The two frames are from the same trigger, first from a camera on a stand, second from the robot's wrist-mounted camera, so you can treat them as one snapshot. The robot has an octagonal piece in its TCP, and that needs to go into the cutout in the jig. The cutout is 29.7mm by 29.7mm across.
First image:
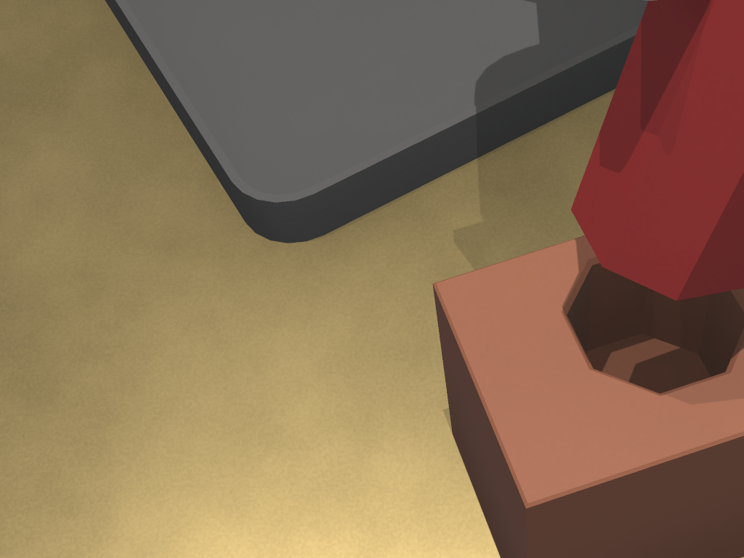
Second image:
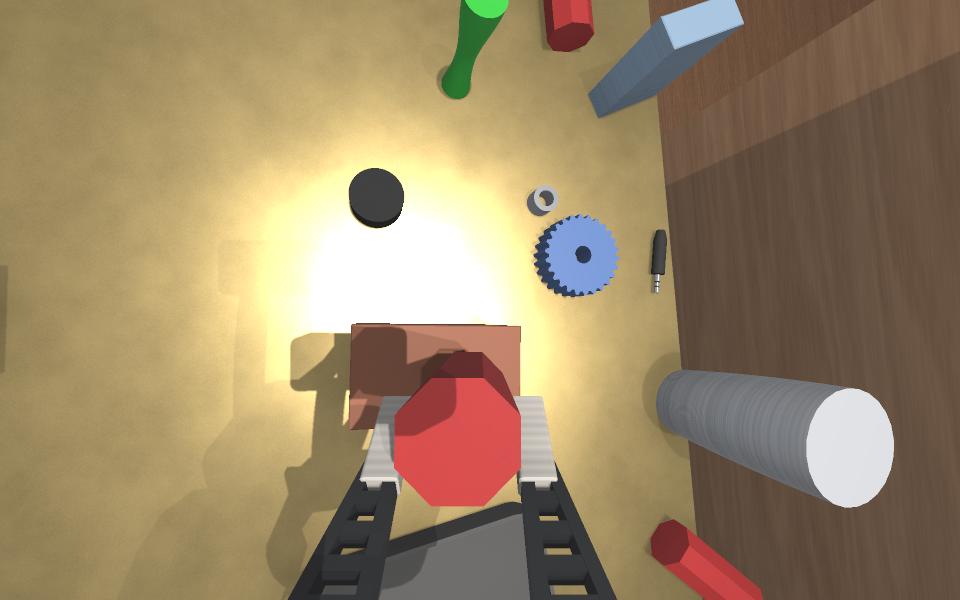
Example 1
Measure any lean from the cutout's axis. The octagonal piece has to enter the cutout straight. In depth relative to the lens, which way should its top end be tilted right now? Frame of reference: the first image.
Toward the lens
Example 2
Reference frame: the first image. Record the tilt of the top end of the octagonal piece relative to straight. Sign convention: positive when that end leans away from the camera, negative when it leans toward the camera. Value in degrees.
7°
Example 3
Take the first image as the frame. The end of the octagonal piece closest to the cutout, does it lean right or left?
It leans left.
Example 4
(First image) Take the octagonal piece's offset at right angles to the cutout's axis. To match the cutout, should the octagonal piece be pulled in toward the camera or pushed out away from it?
Pushed out
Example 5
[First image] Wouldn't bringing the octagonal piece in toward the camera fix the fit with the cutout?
No
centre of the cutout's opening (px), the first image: (656, 313)
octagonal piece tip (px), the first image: (668, 223)
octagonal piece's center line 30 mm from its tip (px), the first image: (736, 80)
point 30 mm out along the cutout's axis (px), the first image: (671, 210)
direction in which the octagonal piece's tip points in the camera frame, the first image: [-0.12, 0.63, 0.77]
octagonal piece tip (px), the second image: (467, 386)
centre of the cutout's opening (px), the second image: (452, 380)
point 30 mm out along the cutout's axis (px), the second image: (464, 391)
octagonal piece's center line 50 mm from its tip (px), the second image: (462, 413)
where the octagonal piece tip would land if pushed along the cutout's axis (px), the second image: (455, 377)
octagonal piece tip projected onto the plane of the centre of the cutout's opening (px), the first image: (653, 323)
